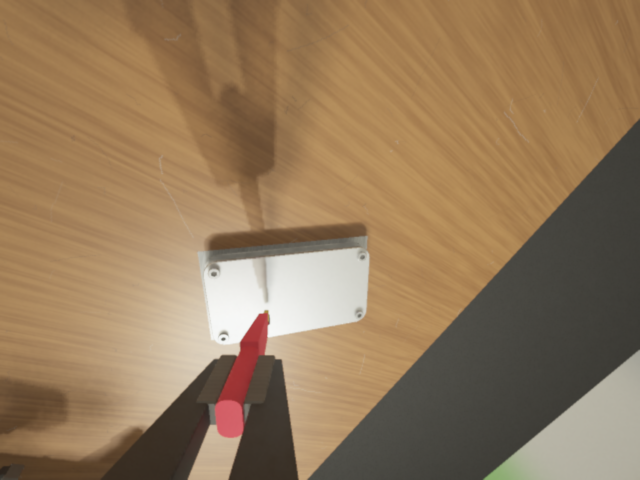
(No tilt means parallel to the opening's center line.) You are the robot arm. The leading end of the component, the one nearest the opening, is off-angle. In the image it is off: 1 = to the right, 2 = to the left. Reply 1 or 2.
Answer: 1
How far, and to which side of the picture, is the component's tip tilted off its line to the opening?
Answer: 14° to the right
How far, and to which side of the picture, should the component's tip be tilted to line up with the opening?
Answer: 14° to the left
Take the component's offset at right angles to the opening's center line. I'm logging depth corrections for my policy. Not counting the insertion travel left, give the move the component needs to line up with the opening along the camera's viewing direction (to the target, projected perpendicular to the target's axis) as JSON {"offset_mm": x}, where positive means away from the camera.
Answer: {"offset_mm": 6.5}
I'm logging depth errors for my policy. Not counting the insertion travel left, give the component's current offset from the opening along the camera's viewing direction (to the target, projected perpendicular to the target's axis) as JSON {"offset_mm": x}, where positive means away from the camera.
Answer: {"offset_mm": -6.5}
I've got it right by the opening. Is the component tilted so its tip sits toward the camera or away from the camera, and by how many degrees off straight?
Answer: Tip away from the camera, 6°
